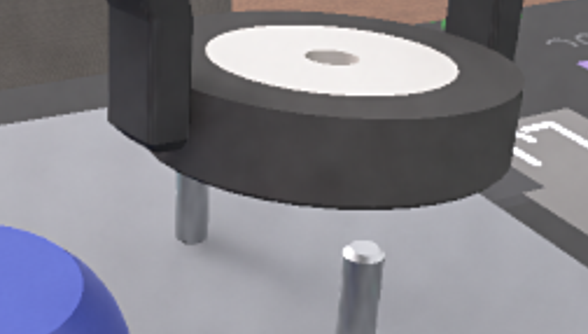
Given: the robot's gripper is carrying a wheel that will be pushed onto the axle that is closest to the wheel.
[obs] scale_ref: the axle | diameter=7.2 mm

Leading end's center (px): [324, 140]
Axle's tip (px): [364, 247]
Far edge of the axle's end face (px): [365, 240]
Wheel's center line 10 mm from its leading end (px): [330, 77]
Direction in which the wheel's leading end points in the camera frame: [-0.08, 0.90, 0.43]
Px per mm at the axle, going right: 5.9
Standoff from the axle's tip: 22.4 mm
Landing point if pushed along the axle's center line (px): [314, 264]
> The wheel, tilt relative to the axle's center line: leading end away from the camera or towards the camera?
Towards
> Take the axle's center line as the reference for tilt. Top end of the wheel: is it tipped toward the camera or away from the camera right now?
away
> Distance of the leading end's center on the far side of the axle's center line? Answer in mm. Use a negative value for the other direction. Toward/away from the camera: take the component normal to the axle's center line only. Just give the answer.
-7.2
